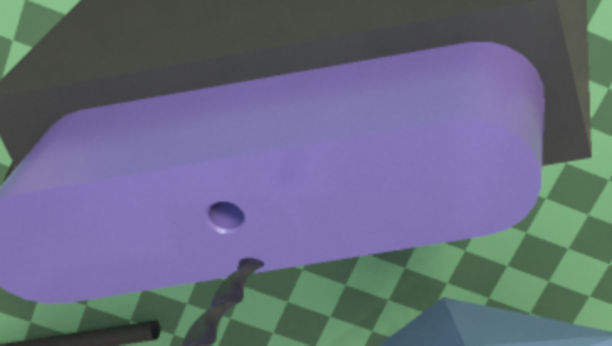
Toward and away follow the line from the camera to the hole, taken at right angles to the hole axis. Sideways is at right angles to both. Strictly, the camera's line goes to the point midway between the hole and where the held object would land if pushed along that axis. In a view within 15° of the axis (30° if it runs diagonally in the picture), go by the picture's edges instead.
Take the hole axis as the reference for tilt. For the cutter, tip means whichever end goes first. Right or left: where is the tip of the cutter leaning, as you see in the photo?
right
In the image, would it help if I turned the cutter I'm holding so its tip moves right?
No
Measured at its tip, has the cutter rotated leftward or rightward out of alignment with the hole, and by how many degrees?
Rightward, 7°
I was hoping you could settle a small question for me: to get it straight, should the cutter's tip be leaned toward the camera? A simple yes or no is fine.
Yes
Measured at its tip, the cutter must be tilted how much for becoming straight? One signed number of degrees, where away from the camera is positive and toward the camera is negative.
-9°
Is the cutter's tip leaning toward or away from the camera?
It's leaning away from the camera.
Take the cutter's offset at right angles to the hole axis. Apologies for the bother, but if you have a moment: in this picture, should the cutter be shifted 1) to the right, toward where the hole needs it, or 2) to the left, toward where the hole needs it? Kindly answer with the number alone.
2
